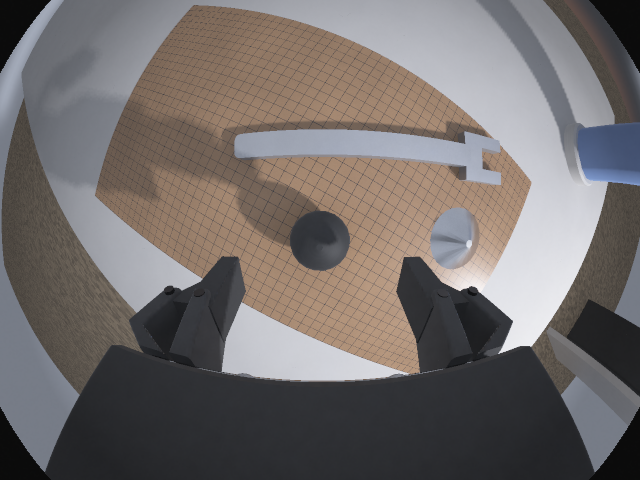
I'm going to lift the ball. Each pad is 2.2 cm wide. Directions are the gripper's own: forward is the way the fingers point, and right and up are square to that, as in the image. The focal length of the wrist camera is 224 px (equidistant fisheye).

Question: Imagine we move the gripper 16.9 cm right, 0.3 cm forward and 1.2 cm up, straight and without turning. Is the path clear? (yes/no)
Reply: yes

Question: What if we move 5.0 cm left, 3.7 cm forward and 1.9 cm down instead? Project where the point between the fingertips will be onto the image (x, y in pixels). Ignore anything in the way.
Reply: (249, 266)

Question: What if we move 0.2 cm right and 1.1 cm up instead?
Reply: (326, 256)

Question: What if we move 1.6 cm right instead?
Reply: (352, 276)
